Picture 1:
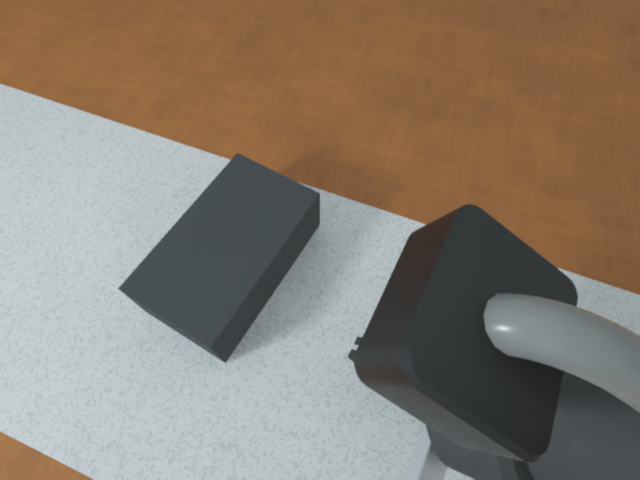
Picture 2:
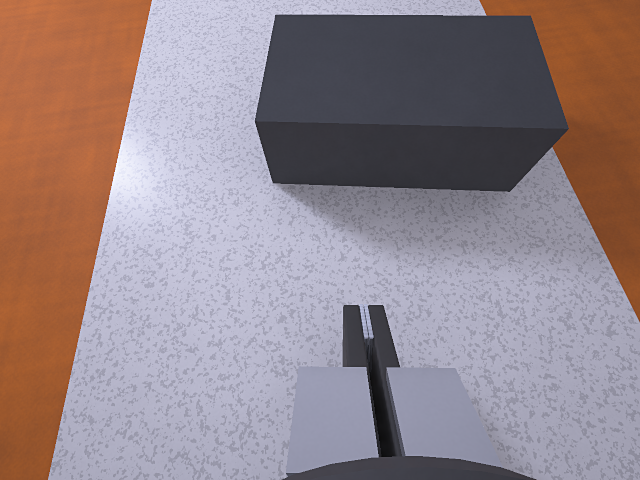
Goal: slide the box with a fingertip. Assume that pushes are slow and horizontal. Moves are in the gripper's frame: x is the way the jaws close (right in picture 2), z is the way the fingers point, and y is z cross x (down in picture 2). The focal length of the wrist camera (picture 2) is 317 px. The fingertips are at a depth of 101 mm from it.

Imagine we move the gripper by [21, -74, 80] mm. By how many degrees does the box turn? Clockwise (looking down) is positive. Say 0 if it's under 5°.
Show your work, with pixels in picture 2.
The push goes from [362, 333] to [397, 88].
In picture 2, it goes mostly up.
The center of mass is at [394, 104]. Projected to the push's height, it's at [392, 115].
The push's line passes through the center of mass.
Pushing up, through the center of mass, slides it with almost no turn.
Answer: 0
